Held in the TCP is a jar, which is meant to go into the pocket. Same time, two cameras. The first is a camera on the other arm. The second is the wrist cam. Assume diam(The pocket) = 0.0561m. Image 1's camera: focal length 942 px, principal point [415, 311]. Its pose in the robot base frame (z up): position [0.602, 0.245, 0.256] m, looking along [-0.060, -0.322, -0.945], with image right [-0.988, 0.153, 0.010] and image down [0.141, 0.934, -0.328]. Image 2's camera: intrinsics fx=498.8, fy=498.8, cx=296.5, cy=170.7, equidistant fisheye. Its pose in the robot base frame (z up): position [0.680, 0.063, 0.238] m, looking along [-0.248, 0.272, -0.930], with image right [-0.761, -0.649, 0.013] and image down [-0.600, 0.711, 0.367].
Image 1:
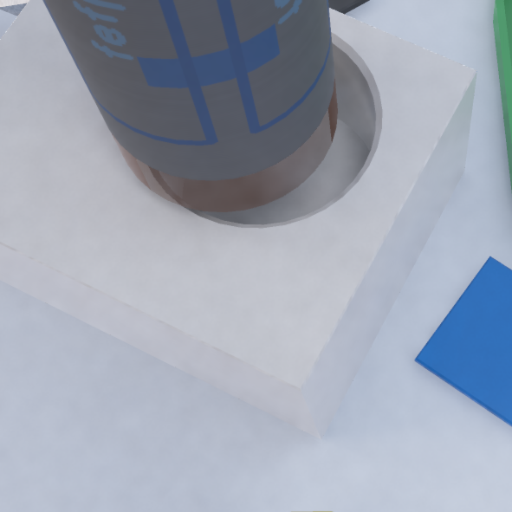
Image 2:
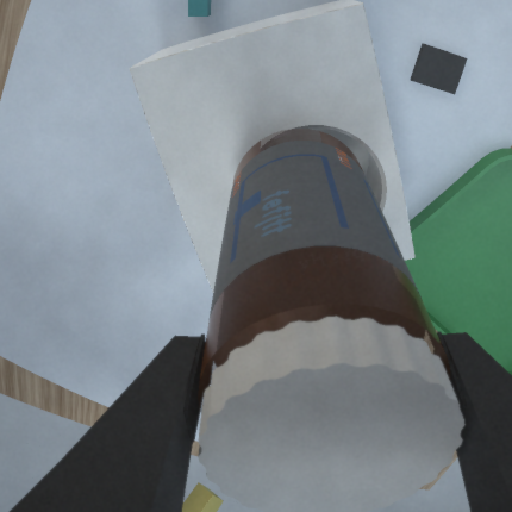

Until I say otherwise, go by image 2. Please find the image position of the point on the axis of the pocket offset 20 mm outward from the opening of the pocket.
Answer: [317, 217]
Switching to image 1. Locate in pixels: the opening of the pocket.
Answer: [261, 117]
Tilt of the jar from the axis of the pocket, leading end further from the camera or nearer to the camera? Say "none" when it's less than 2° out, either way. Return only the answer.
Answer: none
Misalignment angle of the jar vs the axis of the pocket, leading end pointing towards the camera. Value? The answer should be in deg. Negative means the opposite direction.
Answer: 1
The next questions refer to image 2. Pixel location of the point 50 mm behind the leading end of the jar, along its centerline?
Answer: [307, 255]
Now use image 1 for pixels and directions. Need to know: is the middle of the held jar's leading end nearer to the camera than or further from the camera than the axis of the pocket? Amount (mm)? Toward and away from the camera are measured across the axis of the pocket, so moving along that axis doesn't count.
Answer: nearer, 0.1 mm
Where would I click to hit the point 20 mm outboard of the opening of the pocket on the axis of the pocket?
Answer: [248, 70]
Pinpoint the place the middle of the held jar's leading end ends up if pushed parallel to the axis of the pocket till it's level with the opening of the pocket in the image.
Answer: [231, 125]
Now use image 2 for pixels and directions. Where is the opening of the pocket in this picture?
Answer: [314, 195]
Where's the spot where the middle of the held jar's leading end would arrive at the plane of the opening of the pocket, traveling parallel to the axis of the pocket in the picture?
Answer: [298, 186]
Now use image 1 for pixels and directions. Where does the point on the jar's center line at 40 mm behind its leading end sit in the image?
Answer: [197, 8]
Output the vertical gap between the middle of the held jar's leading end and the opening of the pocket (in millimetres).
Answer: 3.7 mm
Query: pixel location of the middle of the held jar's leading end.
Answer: [228, 118]
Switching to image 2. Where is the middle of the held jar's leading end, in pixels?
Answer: [298, 190]
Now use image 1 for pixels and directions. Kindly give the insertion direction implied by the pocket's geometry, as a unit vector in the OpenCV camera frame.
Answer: [-0.01, 0.33, 0.94]
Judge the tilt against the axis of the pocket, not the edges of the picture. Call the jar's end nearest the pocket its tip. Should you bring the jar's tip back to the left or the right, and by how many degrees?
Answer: The right, 2°
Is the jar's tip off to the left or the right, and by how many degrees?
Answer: The left, 2°
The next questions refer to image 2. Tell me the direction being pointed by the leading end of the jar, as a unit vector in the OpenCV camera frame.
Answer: [-0.05, -0.36, 0.93]
